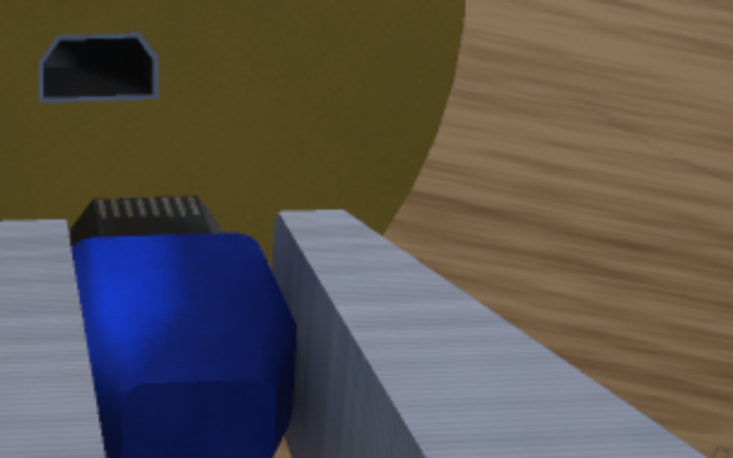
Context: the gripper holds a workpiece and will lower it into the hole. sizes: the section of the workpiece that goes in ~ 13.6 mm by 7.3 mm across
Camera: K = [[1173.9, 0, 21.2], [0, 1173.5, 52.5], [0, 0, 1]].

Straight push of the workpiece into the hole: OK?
Yes. It's lined up and straight, so slide it straight in.

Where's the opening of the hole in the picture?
(98, 67)

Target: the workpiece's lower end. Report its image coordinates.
(144, 232)

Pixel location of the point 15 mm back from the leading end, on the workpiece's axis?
(168, 320)

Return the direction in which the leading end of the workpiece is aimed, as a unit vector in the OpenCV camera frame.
[-0.03, -0.33, 0.94]

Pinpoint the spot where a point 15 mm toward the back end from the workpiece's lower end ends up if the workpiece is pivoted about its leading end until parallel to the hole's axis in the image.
(168, 320)

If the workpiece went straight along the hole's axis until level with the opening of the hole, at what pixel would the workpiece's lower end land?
(98, 67)
